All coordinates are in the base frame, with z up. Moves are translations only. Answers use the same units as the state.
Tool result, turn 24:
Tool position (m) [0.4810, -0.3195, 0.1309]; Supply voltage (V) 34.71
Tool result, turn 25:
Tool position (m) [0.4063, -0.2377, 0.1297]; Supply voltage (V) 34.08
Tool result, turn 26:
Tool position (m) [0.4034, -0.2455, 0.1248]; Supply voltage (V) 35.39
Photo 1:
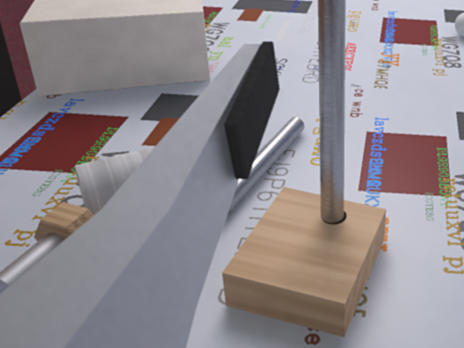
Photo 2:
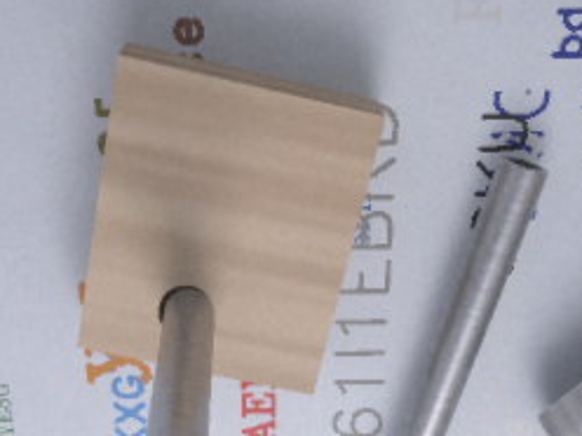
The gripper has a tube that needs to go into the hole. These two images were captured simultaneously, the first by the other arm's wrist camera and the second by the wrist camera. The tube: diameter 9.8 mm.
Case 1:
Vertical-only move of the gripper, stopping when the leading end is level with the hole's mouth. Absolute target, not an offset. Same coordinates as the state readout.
[0.4034, -0.2455, 0.1245]
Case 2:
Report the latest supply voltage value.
35.39 V
